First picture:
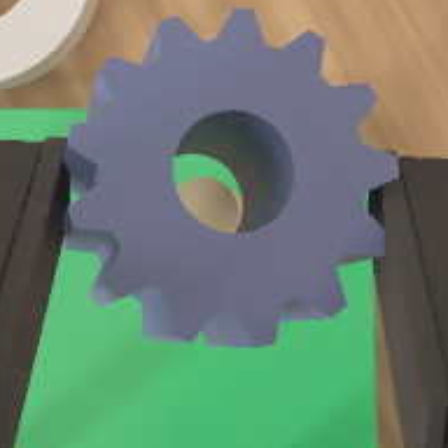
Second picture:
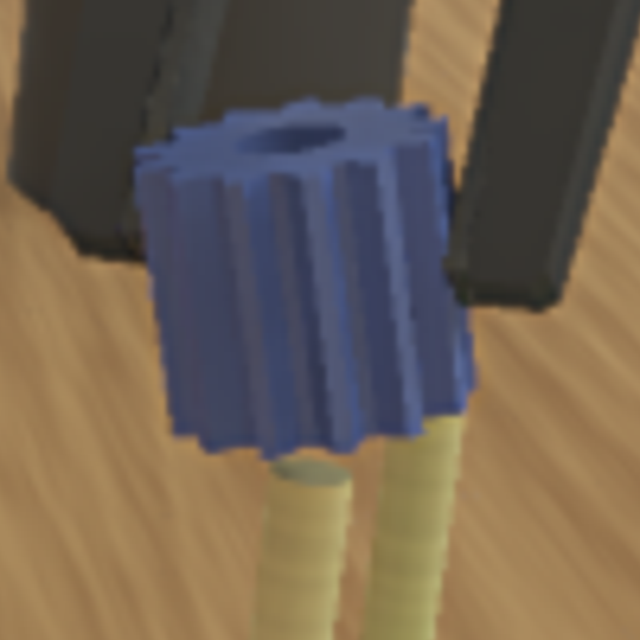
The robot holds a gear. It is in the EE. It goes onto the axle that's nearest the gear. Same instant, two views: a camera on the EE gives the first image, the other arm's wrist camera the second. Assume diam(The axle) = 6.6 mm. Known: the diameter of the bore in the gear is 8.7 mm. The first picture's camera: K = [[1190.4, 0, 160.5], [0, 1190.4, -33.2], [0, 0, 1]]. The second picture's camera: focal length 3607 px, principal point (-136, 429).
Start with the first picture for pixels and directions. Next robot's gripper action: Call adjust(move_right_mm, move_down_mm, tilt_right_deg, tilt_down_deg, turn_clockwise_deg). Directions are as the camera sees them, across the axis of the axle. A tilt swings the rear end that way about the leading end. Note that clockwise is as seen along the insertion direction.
adjust(0.4, 0.6, -13, 4, 0)

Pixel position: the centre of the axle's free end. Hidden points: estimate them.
(203, 212)

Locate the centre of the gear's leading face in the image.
(193, 203)

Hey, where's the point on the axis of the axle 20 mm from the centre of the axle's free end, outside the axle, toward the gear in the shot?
(181, 204)

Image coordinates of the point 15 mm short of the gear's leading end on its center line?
(220, 182)

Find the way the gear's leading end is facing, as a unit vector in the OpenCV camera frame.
[-0.11, 0.30, 0.95]

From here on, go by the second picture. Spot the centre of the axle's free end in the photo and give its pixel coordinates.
(311, 472)

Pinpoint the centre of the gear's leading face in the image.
(322, 406)

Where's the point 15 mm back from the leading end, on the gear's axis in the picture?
(299, 221)

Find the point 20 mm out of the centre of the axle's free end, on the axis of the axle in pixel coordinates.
(342, 226)

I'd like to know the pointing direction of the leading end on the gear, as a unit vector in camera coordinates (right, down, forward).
[0.16, 0.94, 0.30]

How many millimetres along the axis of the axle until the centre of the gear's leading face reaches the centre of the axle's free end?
5.7 mm

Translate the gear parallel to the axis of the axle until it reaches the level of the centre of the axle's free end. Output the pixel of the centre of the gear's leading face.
(313, 475)

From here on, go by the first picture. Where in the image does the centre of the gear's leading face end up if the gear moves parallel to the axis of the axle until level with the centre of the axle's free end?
(199, 205)
